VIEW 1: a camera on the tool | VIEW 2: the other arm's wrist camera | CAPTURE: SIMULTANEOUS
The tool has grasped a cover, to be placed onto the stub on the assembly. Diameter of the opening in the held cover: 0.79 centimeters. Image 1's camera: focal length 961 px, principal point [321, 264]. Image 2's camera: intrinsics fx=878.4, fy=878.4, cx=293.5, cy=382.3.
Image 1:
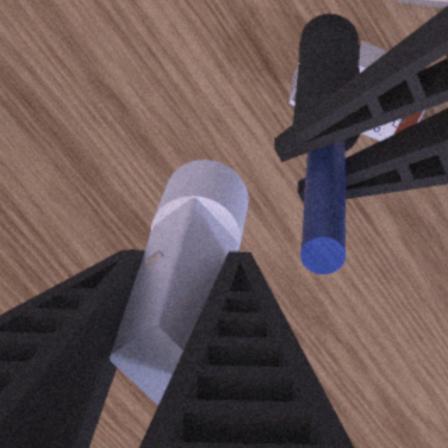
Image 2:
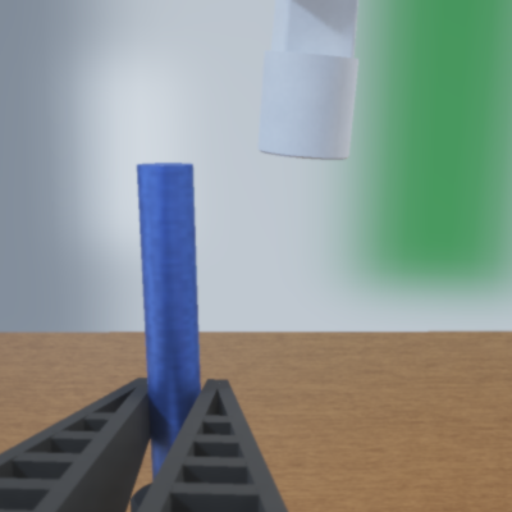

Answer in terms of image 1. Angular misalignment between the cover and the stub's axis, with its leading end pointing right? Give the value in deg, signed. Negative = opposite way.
1
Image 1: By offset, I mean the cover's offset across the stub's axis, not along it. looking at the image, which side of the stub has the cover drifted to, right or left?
left
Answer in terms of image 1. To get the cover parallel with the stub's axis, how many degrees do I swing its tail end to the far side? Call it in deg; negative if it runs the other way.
5
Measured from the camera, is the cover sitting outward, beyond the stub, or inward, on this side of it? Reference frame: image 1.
Inward
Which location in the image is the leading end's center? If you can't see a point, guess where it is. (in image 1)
[207, 197]
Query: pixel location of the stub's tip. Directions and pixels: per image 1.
[323, 256]
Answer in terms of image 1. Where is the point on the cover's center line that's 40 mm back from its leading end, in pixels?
[167, 335]
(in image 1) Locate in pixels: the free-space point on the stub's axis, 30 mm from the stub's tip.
[319, 373]
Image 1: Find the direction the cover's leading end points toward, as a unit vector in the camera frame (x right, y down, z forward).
[0.02, -0.49, 0.87]
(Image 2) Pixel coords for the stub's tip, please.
[165, 164]
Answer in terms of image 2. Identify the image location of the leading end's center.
[303, 154]
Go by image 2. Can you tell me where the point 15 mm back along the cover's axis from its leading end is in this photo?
[312, 44]
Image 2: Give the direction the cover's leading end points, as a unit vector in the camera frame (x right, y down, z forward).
[-0.08, 0.94, 0.33]
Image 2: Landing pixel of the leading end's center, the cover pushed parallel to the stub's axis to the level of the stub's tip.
[303, 159]
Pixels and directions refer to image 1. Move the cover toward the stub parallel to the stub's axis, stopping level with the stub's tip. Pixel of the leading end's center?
[207, 195]
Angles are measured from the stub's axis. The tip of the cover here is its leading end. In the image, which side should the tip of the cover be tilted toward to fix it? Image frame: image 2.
Right
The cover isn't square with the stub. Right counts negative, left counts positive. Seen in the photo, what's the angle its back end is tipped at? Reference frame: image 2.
-5°
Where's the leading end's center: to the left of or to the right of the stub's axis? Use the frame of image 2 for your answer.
Right
